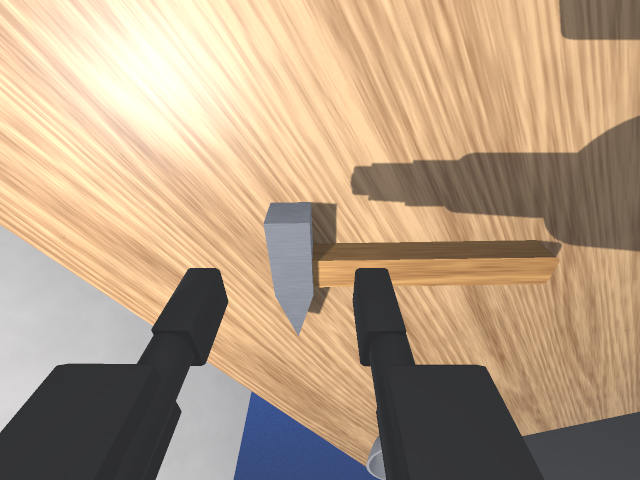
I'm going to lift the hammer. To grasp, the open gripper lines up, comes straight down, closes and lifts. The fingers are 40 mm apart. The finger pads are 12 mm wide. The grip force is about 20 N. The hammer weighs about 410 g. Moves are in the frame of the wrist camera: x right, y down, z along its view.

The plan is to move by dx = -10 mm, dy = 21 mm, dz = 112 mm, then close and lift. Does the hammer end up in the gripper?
Yes.

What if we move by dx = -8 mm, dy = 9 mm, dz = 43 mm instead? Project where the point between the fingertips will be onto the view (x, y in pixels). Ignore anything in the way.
(282, 289)

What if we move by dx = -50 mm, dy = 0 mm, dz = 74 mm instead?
(216, 264)

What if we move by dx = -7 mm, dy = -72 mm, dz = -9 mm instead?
(260, 30)

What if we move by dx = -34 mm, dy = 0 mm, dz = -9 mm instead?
(166, 291)

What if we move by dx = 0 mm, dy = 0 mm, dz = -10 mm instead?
(285, 293)

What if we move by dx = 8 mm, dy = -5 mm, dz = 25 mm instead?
(316, 262)

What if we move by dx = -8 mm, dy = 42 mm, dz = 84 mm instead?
(291, 330)

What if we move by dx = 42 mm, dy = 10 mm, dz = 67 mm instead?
(378, 284)
